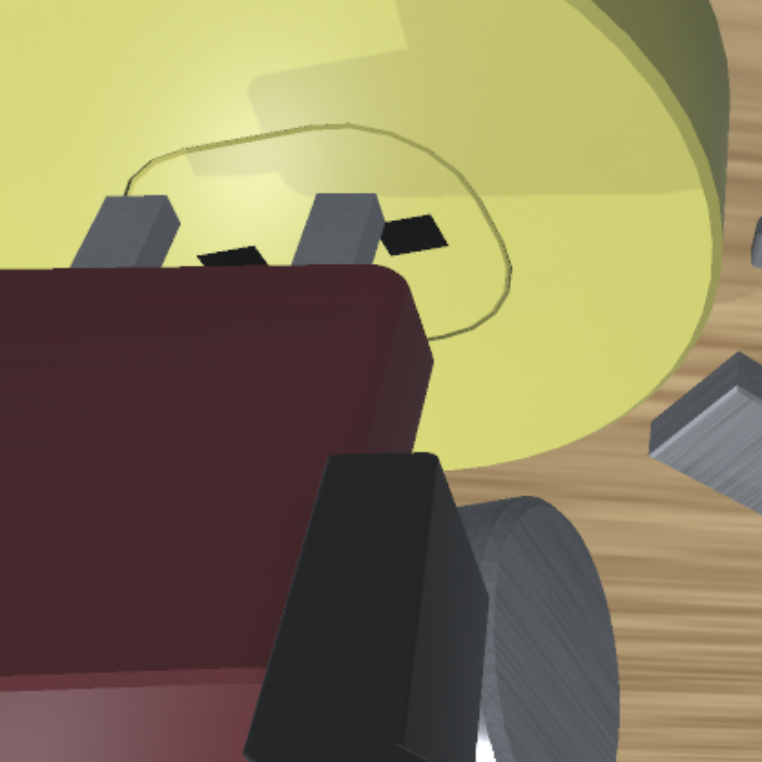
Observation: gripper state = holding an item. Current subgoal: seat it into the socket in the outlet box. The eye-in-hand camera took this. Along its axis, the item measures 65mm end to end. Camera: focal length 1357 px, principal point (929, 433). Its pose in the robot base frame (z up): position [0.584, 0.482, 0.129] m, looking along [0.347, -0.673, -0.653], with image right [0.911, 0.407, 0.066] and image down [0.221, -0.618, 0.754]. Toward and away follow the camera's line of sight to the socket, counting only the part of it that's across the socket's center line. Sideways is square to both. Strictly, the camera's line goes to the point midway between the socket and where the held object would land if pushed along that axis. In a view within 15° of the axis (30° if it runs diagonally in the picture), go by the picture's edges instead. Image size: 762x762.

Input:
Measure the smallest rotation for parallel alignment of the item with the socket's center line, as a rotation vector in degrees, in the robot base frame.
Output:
[0, 0, 0]
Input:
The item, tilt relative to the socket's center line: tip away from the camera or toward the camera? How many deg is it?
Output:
0.0 degrees
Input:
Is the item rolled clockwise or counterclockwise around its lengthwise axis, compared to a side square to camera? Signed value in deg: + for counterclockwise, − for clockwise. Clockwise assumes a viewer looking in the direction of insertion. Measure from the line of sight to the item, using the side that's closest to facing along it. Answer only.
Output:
32.5
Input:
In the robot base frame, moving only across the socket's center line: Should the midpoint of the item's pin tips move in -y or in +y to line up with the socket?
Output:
-y
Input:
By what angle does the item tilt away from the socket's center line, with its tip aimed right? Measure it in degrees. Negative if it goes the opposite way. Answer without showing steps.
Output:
0.0
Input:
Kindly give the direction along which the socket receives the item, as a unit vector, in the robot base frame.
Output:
[0.00, 0.00, -1.00]
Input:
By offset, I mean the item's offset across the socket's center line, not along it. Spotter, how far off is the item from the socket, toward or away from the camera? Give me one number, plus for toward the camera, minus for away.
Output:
+9.1 mm
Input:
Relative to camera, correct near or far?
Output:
Far
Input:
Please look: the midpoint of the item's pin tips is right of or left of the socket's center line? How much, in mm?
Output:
left, 8.7 mm
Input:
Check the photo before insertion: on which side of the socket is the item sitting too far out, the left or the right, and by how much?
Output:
The left, 8.7 mm
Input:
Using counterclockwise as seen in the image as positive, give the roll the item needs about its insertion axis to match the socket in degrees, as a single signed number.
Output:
11.7
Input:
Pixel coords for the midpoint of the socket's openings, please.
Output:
(323, 250)
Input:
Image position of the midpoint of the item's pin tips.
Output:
(249, 205)
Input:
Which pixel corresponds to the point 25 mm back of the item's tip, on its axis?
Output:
(182, 370)
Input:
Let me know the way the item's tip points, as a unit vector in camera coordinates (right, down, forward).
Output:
[-0.07, -0.75, 0.65]
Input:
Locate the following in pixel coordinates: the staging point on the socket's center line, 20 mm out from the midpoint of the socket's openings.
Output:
(282, 371)
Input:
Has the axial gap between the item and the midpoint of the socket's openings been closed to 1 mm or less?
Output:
no
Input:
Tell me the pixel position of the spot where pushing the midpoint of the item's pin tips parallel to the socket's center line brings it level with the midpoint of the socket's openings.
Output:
(264, 169)
